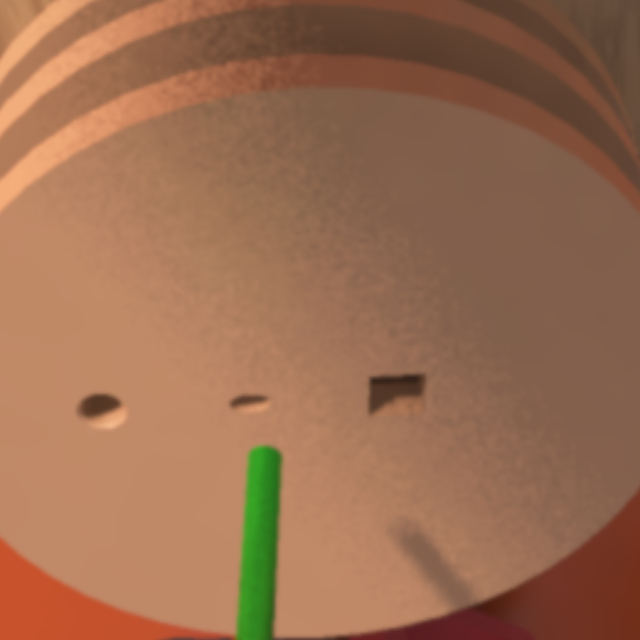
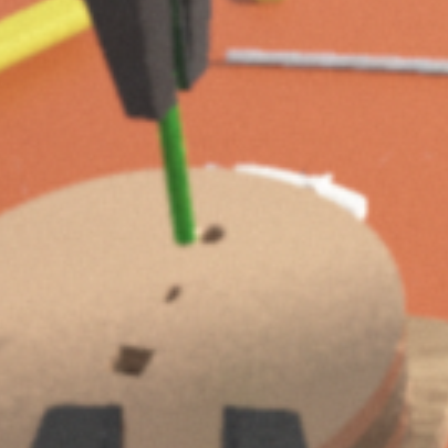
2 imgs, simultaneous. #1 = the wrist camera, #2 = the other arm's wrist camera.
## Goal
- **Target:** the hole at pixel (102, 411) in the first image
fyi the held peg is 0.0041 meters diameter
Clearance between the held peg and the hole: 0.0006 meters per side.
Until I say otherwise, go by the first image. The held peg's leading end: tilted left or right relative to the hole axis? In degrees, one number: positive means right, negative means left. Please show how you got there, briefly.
Leading end at [265, 457]
20 mm back along its center line: [257, 593]
If it were straight, that would be at [272, 592]
The difference has a component of 14.5 px left
At about 9.14 px/mm, that's 14.5 / 9.14 = 1.6 mm
Its tail end leans asin(1.6 / 20) = 5° that way, so its leading end points right
Answer: 5
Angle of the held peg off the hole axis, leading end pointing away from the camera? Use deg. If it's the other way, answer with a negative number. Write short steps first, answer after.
If it were straight, the held peg would be seen about 47° from end-on
It's seen about 48° from end-on
Its tail end leans 48 - 47 = 1° away from the camera, so its leading end points towards the camera
Answer: -1
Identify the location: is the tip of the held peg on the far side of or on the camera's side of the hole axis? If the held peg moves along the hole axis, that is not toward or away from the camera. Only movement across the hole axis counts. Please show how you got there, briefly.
The first image: leading end at [265, 457], hole at [102, 411]
The second image: leading end at [185, 239], hole at [210, 234]
Let g be the gap along the axis, d the offset away from the first image's camera, and s the offset to the right in the first image
s ≈ 19.7 mm
In the first image it looks 4.1 mm out along the axis: 0.72 g + 0.7 d - 0.05 s = 4.1
In the second image it looks -4.4 mm across the axis (right is positive): -0.83 d - 0.55 s = -4.4
Solving: g = 14.6 mm, d = -7.8 mm
Answer: camera's side
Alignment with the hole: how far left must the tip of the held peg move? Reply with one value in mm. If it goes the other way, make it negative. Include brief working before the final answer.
Leading end at [265, 457], hole at [102, 411]
Gap along the axis ≈ 14.7 mm
Pushed straight in, it lands at [260, 369]
Its miss has a component of 158.8 px right
Scale that way ≈ 8.04 px/mm
Offset = 158.8 / 8.04 = 19.8 mm
Answer: 19.8
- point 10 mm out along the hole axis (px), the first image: [99, 470]
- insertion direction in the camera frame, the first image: [-0.07, -0.81, 0.59]
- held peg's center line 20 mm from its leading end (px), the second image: [171, 140]
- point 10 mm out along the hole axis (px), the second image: [202, 192]
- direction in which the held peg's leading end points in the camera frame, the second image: [0.09, 0.78, 0.61]
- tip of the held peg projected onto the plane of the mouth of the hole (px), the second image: [197, 304]
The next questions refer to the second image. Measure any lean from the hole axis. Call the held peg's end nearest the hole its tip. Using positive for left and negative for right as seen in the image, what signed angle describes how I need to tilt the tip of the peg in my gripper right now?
-2°
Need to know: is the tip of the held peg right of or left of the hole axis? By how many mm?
left, 4.6 mm
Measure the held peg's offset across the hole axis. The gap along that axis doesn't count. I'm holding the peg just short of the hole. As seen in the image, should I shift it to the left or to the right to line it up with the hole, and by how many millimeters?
To the right, 4.6 mm
